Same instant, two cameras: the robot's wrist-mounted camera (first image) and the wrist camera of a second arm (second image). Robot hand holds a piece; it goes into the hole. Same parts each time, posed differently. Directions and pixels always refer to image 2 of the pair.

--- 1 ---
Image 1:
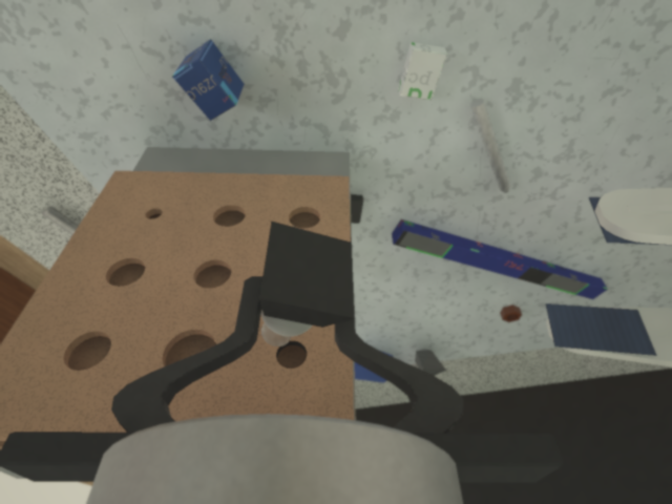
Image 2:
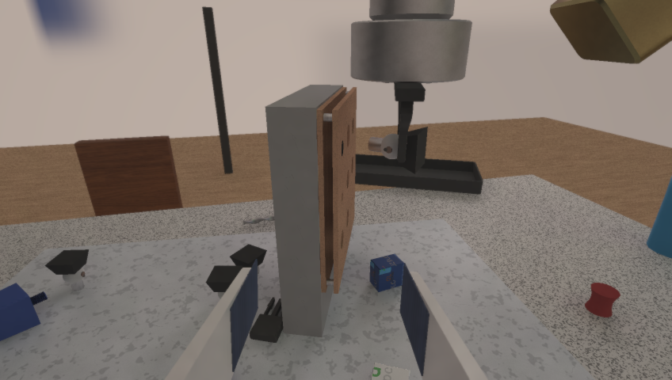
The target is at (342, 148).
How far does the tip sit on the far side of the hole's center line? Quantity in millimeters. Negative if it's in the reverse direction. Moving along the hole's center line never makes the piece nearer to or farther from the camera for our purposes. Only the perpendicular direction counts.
3
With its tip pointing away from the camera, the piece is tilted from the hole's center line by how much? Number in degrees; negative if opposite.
19.2

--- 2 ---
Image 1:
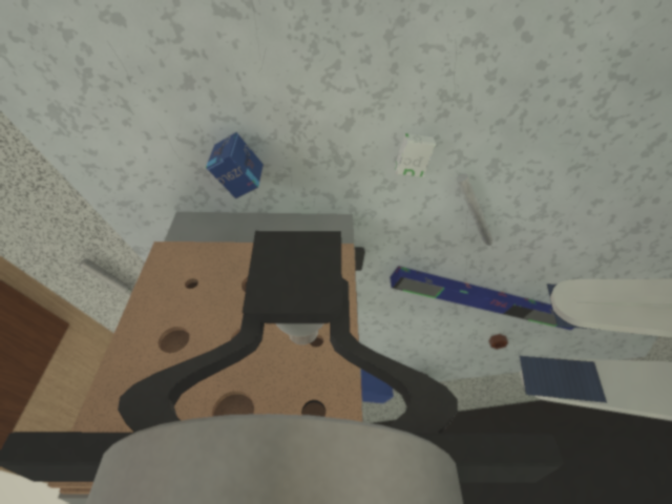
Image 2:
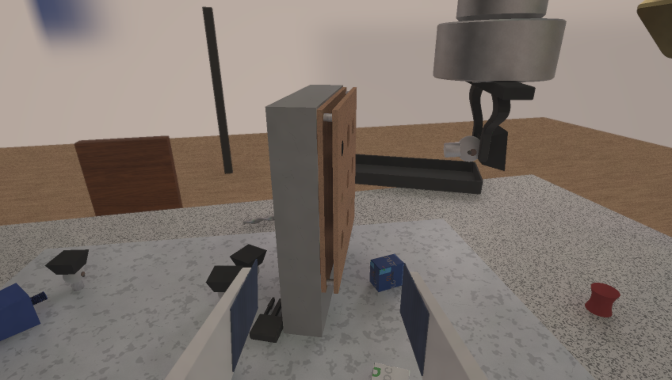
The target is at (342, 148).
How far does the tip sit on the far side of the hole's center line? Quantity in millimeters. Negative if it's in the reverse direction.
2
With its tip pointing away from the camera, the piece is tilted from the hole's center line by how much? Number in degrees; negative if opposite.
0.8

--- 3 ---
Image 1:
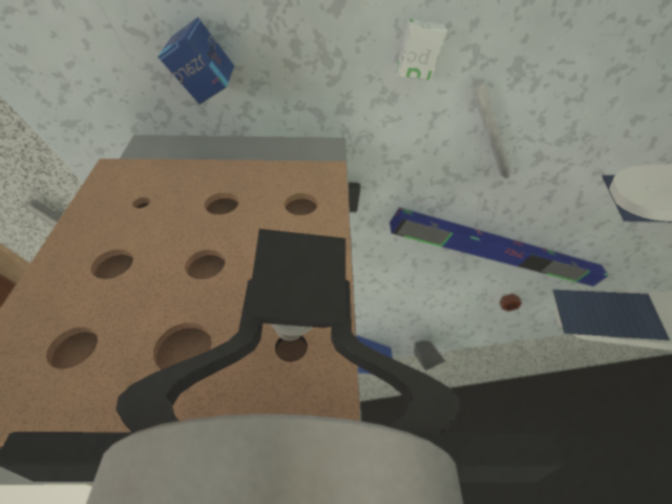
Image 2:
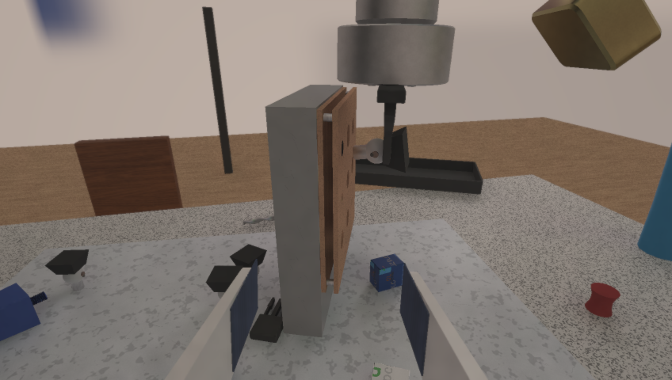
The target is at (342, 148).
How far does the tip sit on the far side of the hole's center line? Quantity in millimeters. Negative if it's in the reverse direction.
1
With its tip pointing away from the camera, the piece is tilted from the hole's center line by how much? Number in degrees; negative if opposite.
10.7

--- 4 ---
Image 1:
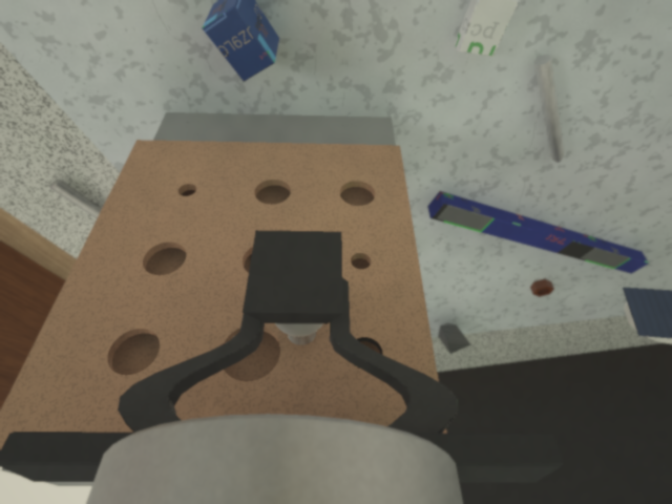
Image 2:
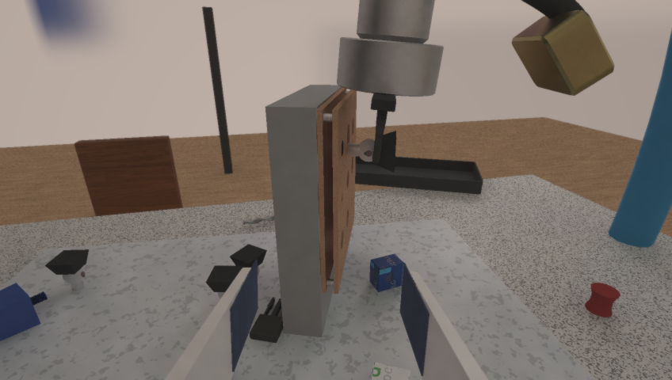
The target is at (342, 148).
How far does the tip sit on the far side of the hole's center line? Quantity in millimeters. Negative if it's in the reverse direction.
21
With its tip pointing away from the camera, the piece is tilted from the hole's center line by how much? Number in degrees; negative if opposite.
0.0
